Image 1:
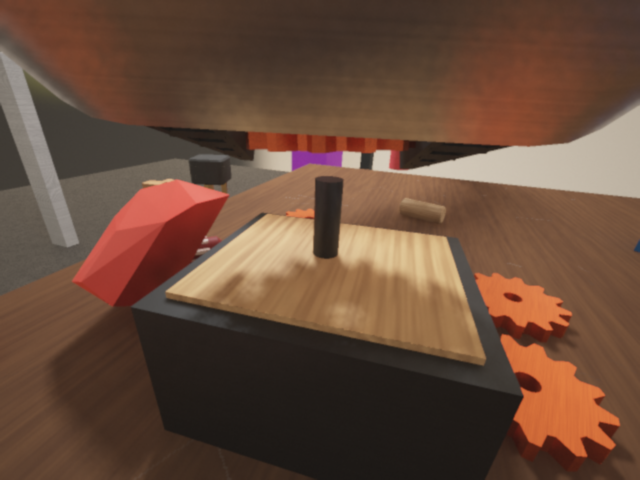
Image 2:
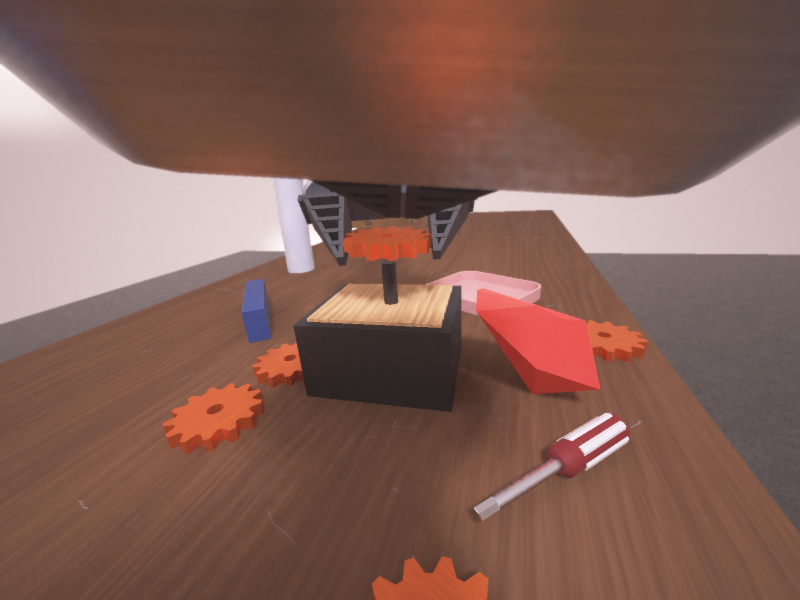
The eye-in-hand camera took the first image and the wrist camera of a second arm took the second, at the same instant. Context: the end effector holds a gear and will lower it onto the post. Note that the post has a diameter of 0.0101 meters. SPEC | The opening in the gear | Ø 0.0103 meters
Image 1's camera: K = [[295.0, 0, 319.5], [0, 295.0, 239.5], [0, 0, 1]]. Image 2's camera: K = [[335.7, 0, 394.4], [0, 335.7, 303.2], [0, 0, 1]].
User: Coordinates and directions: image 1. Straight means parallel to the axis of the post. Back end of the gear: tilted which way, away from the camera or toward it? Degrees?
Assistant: Away from the camera, 3°
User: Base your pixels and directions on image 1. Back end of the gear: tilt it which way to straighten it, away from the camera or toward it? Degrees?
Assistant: Toward the camera, 3°
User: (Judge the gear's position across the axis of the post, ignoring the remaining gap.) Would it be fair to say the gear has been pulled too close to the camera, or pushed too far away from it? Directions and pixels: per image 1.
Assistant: pushed
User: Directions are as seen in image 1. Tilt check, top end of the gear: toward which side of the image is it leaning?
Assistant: Left
